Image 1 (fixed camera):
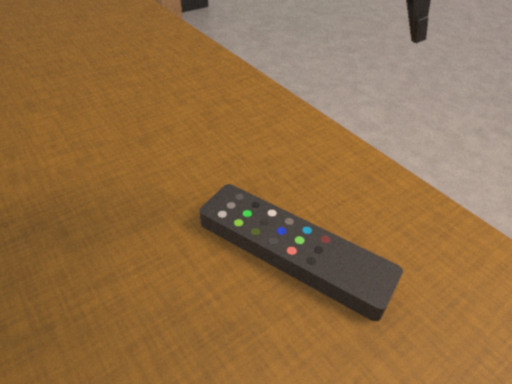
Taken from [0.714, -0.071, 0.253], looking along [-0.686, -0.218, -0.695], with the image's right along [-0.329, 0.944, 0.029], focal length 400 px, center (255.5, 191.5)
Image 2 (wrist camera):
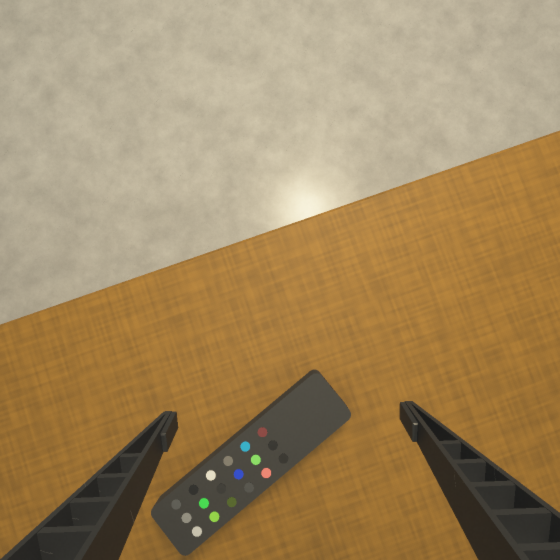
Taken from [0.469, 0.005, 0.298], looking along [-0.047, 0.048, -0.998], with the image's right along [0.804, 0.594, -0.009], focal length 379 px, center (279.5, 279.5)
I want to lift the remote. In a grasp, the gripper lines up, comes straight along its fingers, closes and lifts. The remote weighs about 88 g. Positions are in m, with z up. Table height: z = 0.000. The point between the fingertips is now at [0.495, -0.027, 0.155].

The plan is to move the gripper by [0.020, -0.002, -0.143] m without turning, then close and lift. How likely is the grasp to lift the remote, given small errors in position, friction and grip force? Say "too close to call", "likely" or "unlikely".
unlikely

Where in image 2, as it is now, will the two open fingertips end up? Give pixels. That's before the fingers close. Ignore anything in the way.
[251, 380] and [361, 375]

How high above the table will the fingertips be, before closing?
0.012 m
